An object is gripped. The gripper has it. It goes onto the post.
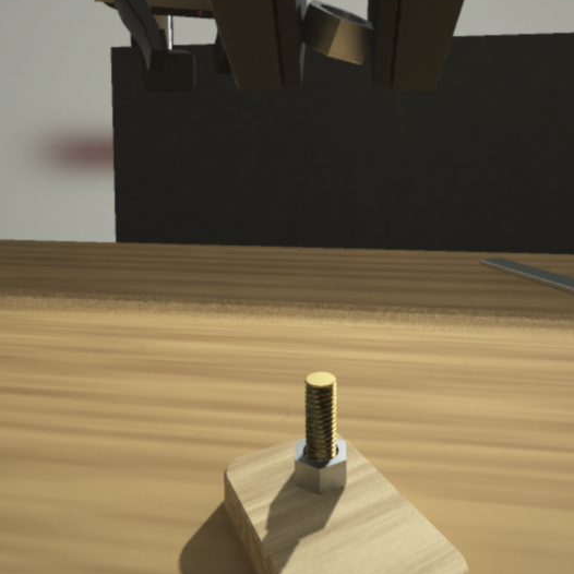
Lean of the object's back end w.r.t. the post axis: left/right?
Right

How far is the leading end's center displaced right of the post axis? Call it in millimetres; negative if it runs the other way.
+1.8

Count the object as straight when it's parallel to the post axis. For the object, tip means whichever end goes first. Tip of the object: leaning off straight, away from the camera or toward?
Away

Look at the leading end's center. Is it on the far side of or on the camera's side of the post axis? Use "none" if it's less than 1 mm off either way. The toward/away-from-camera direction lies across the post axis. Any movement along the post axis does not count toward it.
Camera's side

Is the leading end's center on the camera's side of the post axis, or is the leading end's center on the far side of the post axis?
Camera's side

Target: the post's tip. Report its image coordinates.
[320, 378]

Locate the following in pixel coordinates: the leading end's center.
[330, 48]

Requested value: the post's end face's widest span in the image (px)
30 px

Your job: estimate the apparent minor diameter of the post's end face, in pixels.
14 px

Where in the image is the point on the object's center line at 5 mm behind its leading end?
[343, 14]

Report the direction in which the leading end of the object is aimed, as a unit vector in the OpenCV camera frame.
[-0.36, 0.83, 0.43]

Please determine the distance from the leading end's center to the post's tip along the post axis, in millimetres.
57.8 mm

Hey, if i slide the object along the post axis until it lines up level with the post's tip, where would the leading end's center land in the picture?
[331, 436]

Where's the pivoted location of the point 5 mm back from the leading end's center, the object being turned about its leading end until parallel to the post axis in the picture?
[330, 13]
